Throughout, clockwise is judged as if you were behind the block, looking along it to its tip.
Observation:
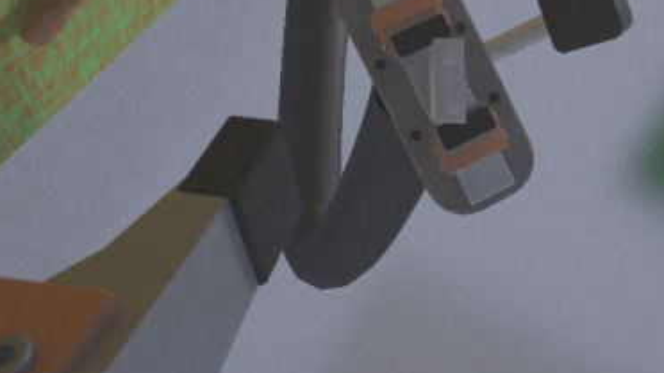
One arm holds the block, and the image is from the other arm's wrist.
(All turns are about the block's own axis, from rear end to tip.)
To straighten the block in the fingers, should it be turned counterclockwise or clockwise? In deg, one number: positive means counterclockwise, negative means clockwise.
-24

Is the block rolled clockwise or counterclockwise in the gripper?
Counterclockwise
